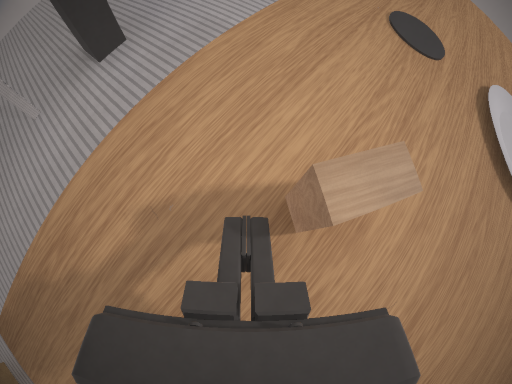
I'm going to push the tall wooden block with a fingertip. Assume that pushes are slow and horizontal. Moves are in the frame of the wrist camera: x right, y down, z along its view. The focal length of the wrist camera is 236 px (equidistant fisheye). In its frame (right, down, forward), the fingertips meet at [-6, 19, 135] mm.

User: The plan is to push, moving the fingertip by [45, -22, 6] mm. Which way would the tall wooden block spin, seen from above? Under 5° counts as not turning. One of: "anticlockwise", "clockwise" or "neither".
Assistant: clockwise

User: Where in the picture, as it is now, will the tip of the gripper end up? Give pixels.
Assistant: [320, 187]

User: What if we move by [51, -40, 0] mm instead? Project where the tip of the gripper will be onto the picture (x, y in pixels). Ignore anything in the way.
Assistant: [331, 156]

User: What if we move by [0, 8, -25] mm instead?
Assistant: [244, 247]
